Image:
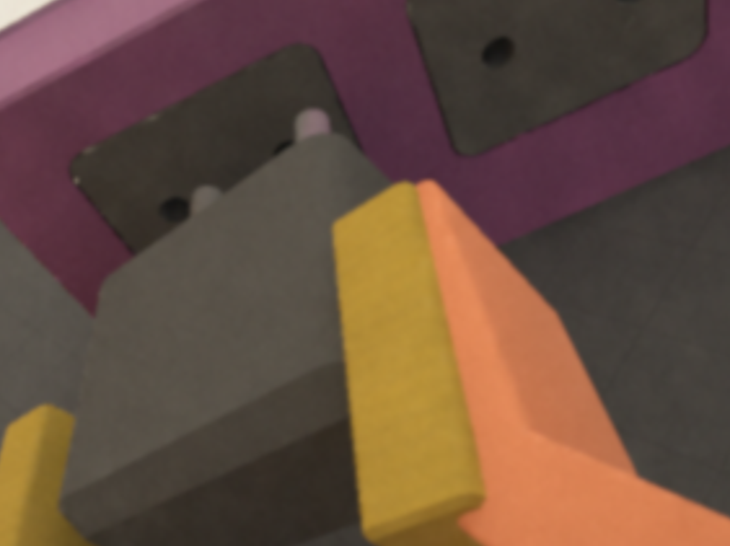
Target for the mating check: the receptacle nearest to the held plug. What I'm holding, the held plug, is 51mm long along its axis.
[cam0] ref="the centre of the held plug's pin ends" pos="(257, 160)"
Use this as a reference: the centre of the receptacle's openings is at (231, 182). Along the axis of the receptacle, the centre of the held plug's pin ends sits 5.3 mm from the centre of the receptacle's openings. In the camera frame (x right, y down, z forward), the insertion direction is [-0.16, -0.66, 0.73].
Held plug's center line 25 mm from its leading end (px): (257, 296)
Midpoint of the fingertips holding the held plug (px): (258, 382)
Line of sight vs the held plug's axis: 37.5 deg
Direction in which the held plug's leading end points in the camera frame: [0.00, -0.72, 0.69]
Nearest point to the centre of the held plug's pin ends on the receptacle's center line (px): (236, 204)
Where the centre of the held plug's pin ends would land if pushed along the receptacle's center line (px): (251, 140)

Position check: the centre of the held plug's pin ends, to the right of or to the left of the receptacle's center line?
Right

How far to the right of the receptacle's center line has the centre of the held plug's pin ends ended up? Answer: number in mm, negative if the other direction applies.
4.4

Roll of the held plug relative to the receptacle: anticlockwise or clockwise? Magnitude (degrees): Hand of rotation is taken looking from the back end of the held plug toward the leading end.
17.2 deg anticlockwise

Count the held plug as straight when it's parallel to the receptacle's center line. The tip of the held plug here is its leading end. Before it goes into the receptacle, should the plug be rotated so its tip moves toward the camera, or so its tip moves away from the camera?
It should be rotated so its tip moves away from the camera.

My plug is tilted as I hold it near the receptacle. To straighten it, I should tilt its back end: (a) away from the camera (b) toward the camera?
b

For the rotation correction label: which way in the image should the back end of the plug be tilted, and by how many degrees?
Right, 9.7°

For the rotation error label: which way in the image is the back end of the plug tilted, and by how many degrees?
Left, 9.7°

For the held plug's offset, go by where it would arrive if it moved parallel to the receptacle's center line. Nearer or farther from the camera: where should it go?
farther

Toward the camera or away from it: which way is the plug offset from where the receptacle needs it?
Toward
